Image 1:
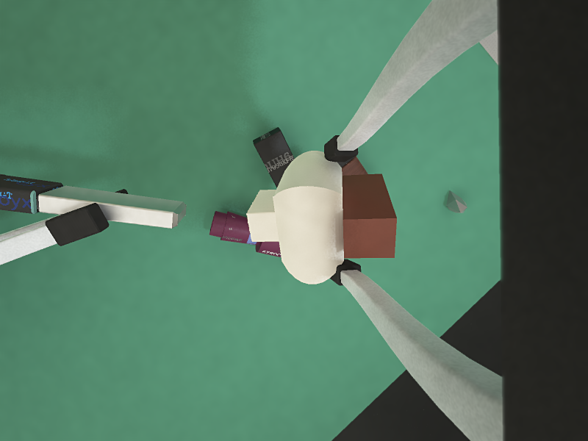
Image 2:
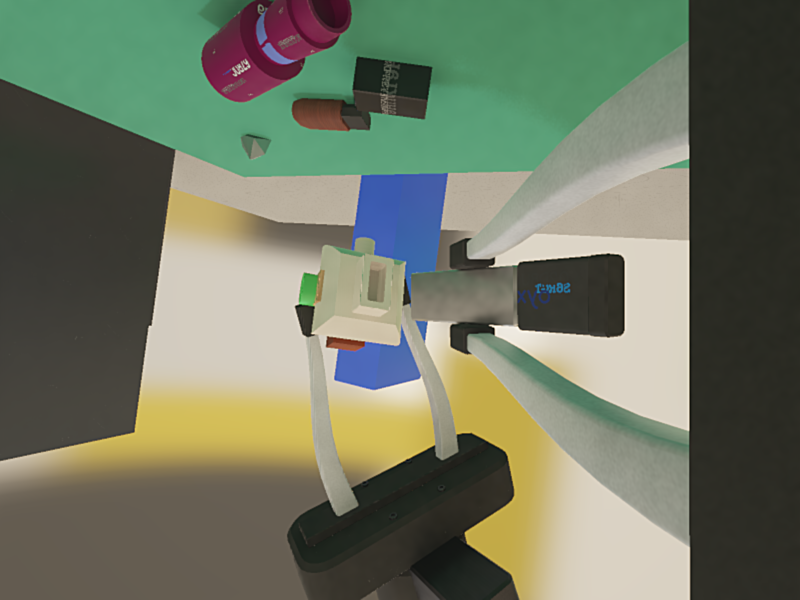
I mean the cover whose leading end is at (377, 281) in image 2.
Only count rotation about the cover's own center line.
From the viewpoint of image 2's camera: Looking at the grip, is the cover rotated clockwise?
Yes

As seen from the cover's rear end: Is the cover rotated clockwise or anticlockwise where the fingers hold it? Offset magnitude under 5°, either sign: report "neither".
Anticlockwise

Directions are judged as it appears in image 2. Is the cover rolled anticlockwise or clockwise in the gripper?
Clockwise

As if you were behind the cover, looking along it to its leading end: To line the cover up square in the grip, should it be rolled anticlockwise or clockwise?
Clockwise
